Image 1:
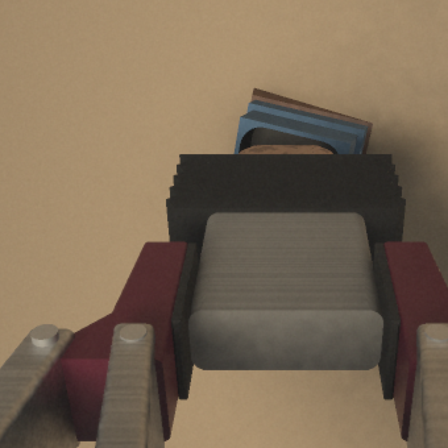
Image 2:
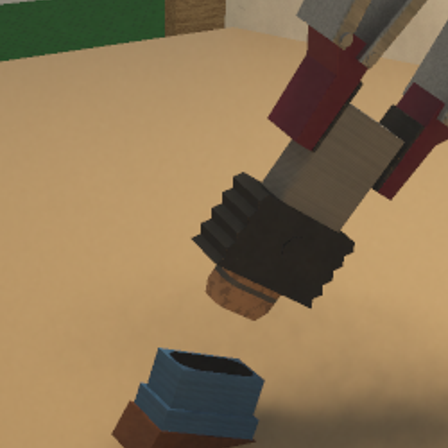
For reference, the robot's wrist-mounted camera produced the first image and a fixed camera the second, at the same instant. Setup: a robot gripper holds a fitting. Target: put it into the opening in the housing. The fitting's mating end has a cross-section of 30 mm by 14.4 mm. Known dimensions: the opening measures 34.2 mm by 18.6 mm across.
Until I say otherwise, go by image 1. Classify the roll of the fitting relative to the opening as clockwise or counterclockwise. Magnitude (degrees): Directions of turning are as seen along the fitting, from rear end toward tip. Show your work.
Across its tip, its midline runs from [243, 164] to [327, 164]
Matched to the opening, that would run from [244, 157] to [326, 170]
So it's rolled about 10° counterclockwise
Final answer: 10° counterclockwise
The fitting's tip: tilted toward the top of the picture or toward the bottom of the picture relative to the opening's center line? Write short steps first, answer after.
Tip at [285, 164]
50 mm back along its center line: [285, 248]
If it were straight, that would be at [237, 208]
The difference has a component of 39.6 px toward the bottom of the picture
At about 4.04 px/mm, that's 39.6 / 4.04 = 9.8 mm
Its rear end leans asin(9.8 / 50) = 11° that way, so its tip points toward the top of the picture
Final answer: Up
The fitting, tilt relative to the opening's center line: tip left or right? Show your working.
Tip at [285, 164]
50 mm back along its center line: [285, 248]
If it were straight, that would be at [237, 208]
The difference has a component of 46.0 px right
At about 4.09 px/mm, that's 46.0 / 4.09 = 11.2 mm
Its rear end leans asin(11.2 / 50) = 13° that way, so its tip points left
Final answer: Left
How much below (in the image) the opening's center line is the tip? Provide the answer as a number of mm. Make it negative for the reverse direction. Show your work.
Tip at [285, 164], opening at [288, 162]
Gap along the axis ≈ 22.4 mm
Pushed straight in, it lands at [301, 149]
Its miss has a component of 13.6 px toward the top of the picture
Scale that way ≈ 3.05 px/mm
Offset = 13.6 / 3.05 = 4.5 mm
Final answer: -4.5
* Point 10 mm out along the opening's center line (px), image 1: [281, 169]
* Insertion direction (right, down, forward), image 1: [0.23, -0.34, 0.91]
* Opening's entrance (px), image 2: [211, 363]
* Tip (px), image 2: [230, 306]
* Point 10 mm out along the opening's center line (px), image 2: [219, 339]
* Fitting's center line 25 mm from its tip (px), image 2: [268, 253]
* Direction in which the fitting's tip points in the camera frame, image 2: [-0.56, 0.78, 0.29]
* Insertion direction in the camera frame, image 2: [-0.29, 0.90, 0.32]
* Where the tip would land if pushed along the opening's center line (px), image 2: [213, 359]
